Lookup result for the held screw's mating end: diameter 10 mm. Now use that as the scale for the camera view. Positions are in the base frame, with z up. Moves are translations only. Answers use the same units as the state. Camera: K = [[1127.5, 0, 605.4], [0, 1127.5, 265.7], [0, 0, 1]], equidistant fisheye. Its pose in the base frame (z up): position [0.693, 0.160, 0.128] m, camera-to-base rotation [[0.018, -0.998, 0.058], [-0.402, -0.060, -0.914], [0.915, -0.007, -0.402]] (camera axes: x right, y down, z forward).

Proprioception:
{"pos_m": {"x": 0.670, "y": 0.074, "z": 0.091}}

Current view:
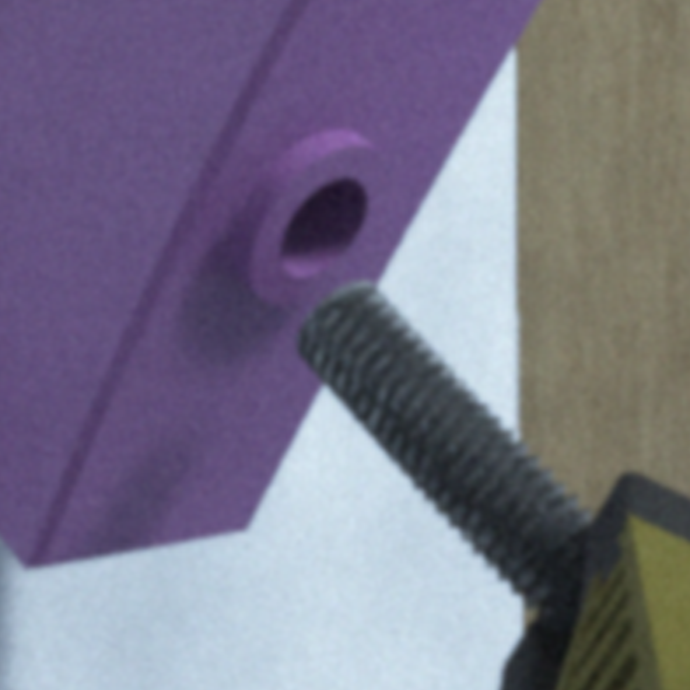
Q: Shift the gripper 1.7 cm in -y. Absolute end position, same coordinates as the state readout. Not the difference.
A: {"x": 0.670, "y": 0.057, "z": 0.091}

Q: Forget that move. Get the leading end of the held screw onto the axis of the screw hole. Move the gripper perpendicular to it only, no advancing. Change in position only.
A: {"x": 0.006, "y": 0.002, "z": 0.004}
